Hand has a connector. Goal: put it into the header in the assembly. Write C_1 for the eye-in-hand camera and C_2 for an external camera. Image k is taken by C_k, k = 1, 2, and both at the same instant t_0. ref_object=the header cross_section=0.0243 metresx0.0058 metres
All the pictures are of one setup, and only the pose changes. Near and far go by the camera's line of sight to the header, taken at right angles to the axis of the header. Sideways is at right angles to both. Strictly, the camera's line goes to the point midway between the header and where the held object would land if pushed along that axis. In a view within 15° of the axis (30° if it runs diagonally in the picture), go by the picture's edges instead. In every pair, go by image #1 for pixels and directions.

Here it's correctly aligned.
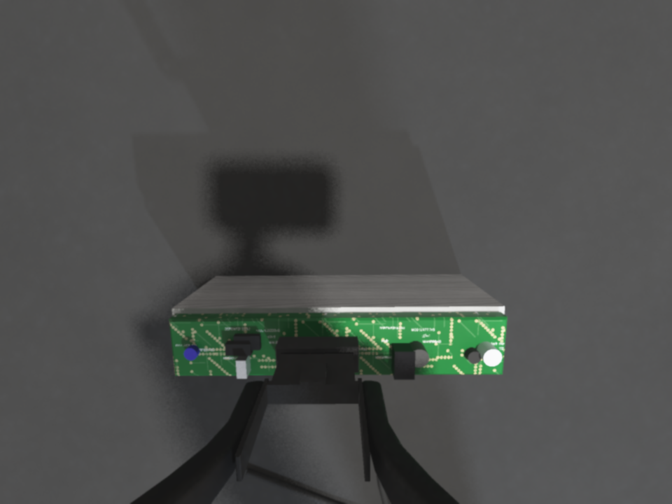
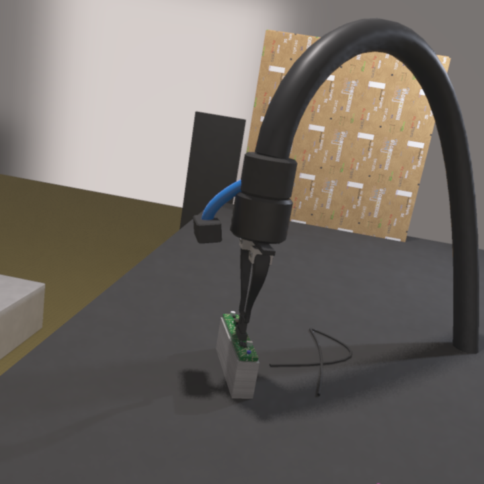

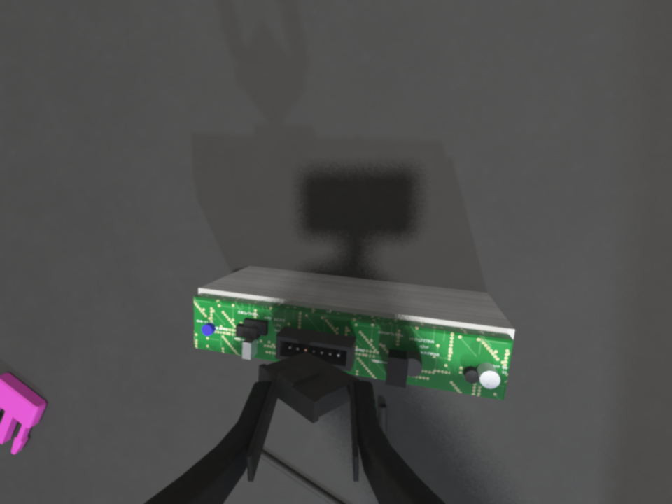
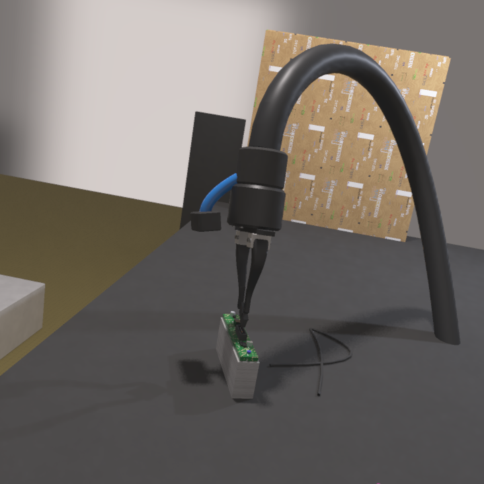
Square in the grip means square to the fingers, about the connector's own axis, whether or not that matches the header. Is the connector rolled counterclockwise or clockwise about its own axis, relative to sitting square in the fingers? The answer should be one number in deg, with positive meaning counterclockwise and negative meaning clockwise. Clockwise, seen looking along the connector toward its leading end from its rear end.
-7

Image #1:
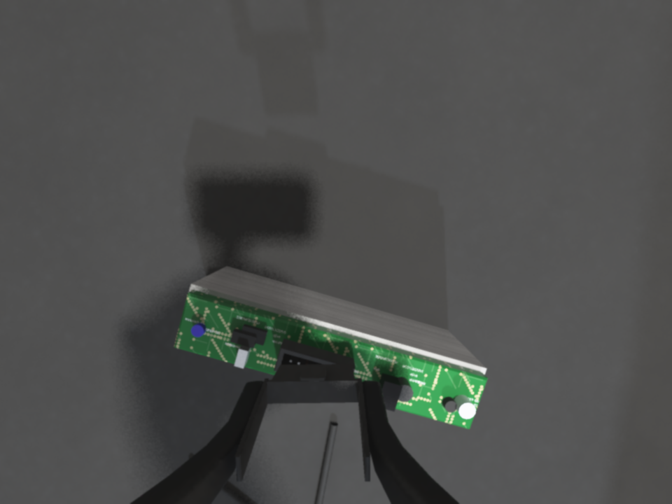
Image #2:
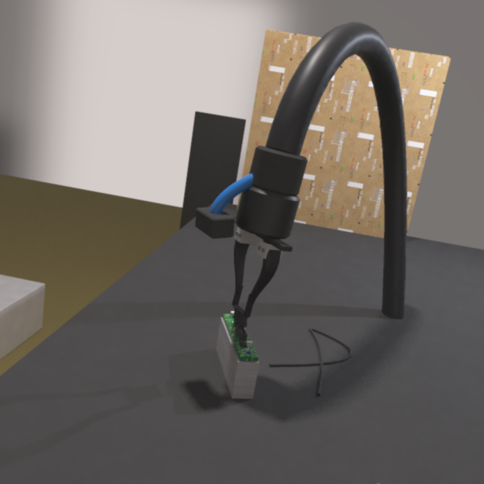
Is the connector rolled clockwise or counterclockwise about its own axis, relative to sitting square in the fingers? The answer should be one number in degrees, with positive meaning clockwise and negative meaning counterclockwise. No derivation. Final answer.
0
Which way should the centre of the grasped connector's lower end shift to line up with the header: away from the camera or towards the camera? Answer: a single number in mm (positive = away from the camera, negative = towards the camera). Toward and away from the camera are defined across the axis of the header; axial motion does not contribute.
+2.9

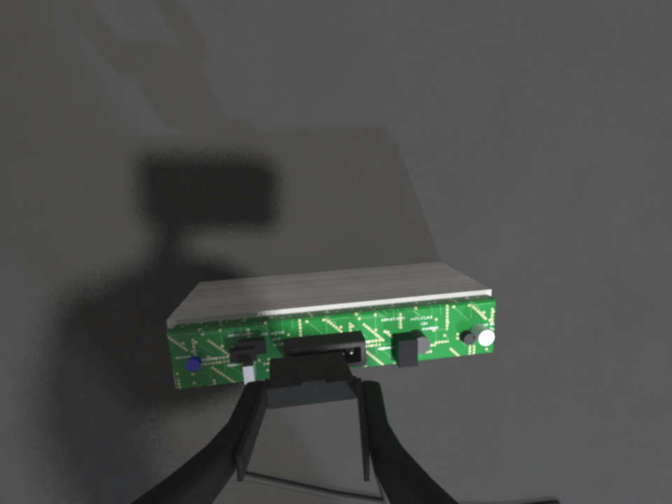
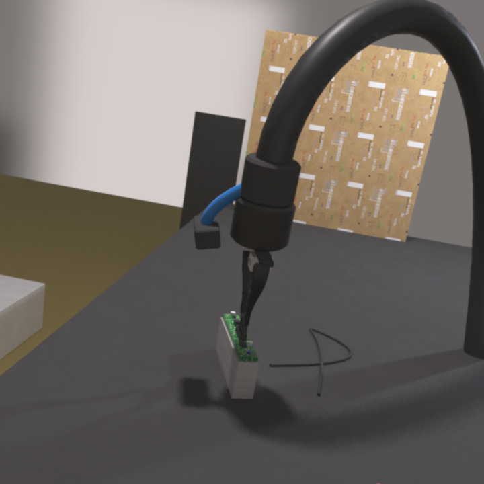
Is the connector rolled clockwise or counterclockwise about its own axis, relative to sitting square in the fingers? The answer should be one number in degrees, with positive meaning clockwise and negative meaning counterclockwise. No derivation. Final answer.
0

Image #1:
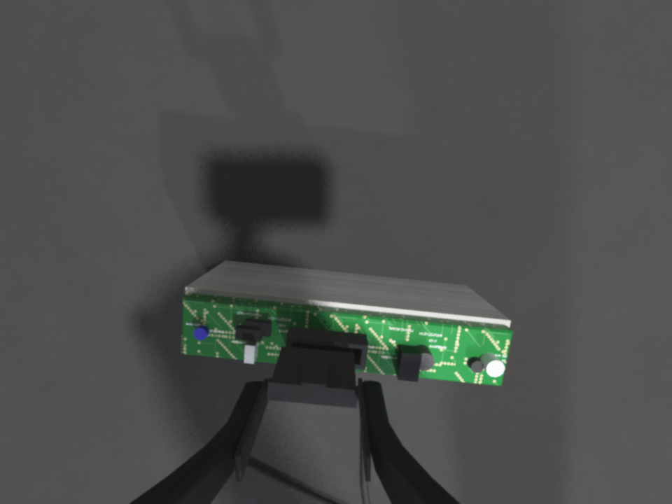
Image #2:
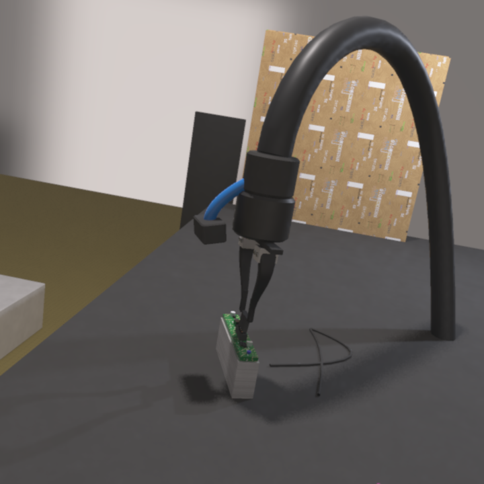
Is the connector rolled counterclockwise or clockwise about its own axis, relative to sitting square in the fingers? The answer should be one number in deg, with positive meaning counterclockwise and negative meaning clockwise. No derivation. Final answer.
-6
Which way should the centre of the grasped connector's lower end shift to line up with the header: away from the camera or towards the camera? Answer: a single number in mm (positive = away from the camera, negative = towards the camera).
0.0

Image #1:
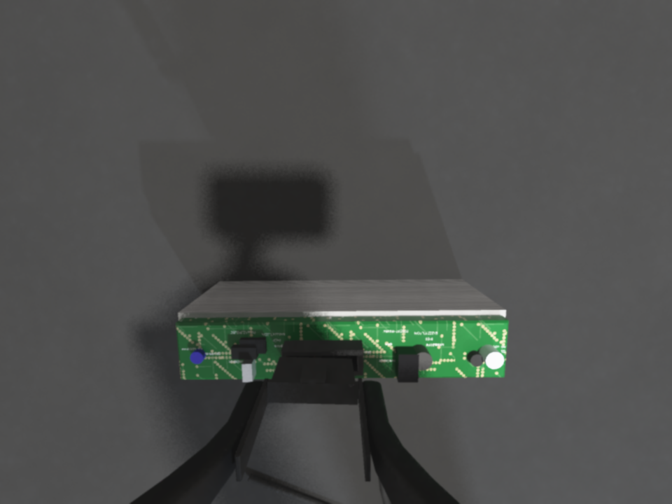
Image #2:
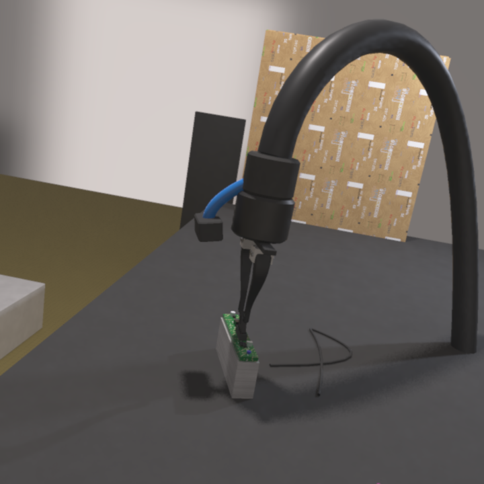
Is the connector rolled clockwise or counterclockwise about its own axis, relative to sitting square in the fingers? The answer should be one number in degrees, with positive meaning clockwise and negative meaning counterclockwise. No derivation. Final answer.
+3
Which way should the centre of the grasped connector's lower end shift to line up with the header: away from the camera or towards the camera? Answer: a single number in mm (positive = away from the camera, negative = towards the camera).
0.0
